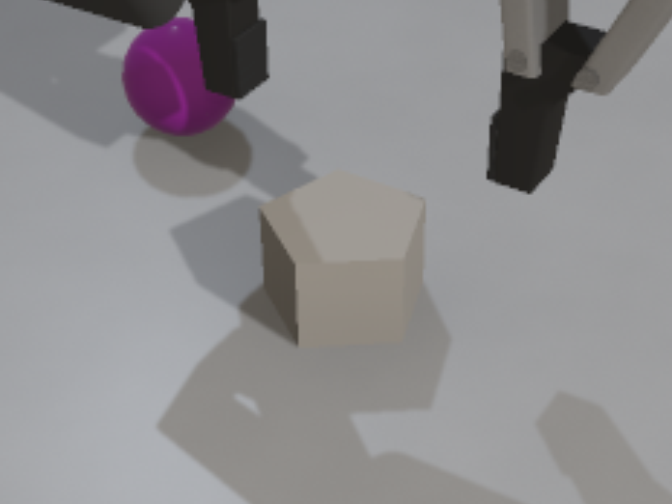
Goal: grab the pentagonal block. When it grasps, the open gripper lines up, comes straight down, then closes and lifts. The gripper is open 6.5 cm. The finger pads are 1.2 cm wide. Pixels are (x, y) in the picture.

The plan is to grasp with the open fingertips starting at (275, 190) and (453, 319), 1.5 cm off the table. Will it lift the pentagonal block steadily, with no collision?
Yes.
